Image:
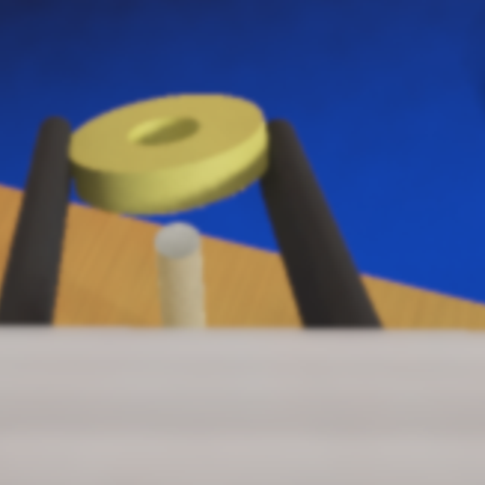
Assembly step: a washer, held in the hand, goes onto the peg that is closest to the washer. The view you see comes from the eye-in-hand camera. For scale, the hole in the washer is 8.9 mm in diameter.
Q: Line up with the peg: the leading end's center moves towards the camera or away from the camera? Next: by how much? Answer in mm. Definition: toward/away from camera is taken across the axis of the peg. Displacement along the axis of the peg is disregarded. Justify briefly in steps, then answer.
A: Leading end at (171, 172), peg at (177, 240)
Gap along the axis ≈ 15.3 mm
Pushed straight on, it lands at (177, 256)
Its miss has a component of 15.2 px towards the camera
Scale that way ≈ 5.94 px/mm
Offset = 15.2 / 5.94 = 2.6 mm
Final answer: Away, 2.6 mm

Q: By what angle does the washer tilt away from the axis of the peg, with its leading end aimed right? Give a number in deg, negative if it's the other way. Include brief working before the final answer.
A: Leading end at (171, 172)
10 mm back along its center line: (158, 95)
If it were straight, that would be at (167, 112)
The difference has a component of 8.0 px left
At about 8.45 px/mm, that's 8.0 / 8.45 = 0.9 mm
Its rear end leans asin(0.9 / 10) = 5° that way, so its leading end points right
Final answer: 5

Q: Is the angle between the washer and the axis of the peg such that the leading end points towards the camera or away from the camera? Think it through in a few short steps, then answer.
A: If it were straight, the washer would be seen about 44° from end-on
It's seen about 68° from end-on
Its rear end leans 68 - 44 = 24° away from the camera, so its leading end points towards the camera
Final answer: Towards

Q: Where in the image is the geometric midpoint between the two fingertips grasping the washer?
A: (166, 158)

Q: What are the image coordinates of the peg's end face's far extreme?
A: (176, 223)

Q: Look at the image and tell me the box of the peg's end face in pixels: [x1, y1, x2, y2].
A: [154, 223, 200, 258]

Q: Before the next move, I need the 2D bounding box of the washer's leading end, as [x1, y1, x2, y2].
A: [75, 134, 269, 216]

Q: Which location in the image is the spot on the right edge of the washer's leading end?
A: (269, 156)

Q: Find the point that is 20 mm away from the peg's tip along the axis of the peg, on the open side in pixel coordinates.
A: (169, 129)

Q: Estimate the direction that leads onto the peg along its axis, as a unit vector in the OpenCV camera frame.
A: [0.07, 0.80, 0.60]
